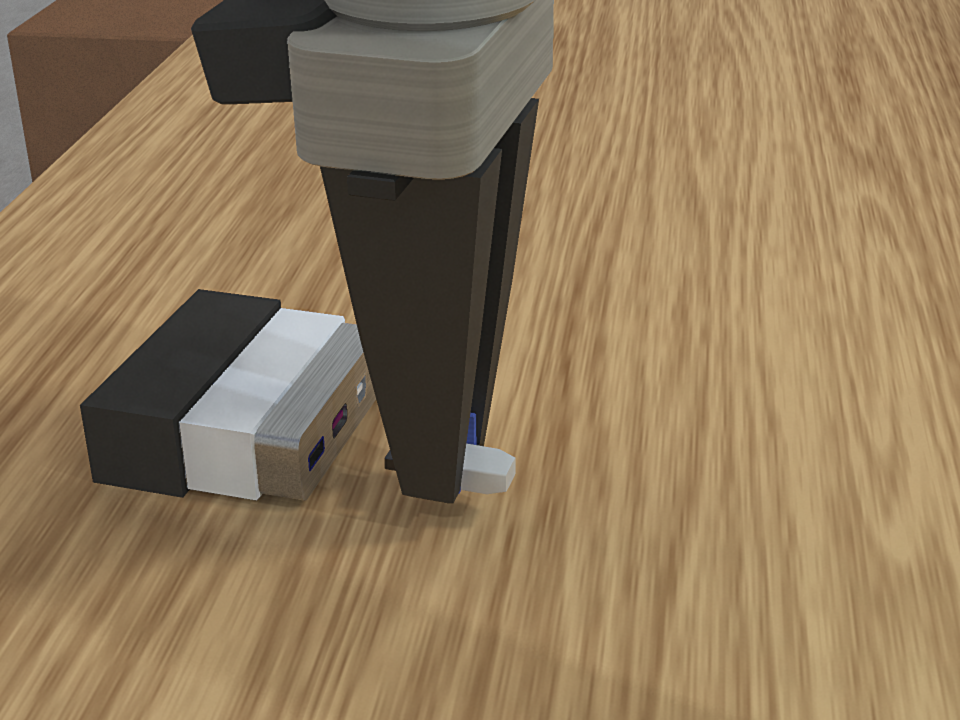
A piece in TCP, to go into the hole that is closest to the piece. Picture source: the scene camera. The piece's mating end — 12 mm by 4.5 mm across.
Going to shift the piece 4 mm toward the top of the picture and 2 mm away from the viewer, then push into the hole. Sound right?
No. That move goes the wrong way. Shift the piece 4 mm toward the bottom of the picture and 2 mm away from the viewer. Then push it straight in.

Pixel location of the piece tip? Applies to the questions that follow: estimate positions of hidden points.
[390, 454]

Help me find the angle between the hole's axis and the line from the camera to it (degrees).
70

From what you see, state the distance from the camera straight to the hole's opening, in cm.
49.4 cm

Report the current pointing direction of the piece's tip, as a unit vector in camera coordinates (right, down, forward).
[-0.96, -0.14, 0.26]

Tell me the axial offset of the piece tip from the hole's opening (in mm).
27

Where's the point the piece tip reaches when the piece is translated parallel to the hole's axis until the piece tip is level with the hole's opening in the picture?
[316, 442]

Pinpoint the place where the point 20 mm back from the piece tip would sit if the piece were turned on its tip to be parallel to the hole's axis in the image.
[447, 463]
